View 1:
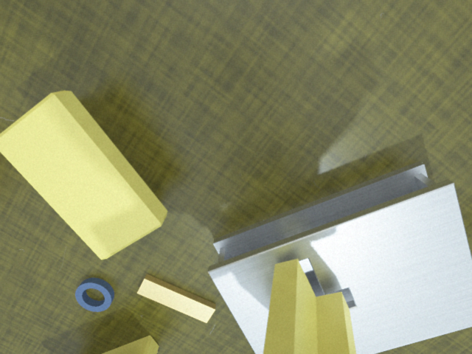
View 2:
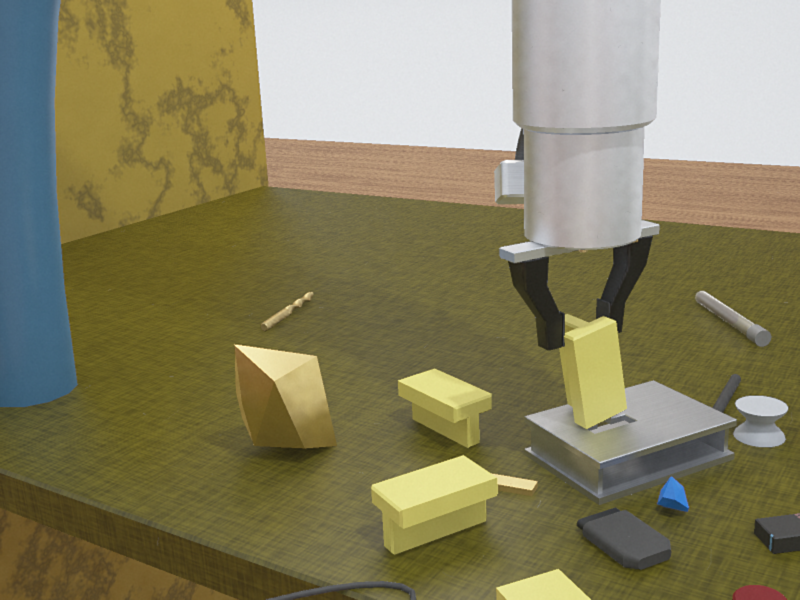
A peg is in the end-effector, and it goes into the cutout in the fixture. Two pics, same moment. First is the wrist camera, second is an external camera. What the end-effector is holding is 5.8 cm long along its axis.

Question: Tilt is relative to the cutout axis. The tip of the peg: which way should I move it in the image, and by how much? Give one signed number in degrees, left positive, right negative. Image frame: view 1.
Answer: 10°
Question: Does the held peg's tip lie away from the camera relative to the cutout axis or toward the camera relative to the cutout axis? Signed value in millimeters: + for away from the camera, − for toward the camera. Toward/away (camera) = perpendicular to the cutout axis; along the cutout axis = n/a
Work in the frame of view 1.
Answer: -4.5
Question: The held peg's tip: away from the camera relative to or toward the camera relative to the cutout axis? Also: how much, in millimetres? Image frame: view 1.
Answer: Toward, 4.5 mm
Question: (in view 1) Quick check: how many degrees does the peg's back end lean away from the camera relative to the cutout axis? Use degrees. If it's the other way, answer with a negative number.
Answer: 1
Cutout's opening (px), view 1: [309, 291]
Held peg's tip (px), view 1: [300, 288]
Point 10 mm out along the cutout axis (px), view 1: [314, 309]
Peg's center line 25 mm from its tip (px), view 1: [299, 341]
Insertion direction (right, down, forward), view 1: [0.04, -0.36, 0.93]
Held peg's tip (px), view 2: [590, 411]
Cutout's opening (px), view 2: [599, 417]
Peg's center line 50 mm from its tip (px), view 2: [579, 335]
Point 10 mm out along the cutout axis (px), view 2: [599, 401]
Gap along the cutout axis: 2.4 mm
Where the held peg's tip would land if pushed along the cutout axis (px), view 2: [590, 415]
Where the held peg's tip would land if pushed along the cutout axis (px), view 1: [299, 284]
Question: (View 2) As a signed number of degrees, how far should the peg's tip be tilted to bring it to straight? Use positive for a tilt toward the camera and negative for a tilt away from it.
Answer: +6°
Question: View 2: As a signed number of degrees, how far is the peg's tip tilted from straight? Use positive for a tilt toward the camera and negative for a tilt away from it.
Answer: -6°
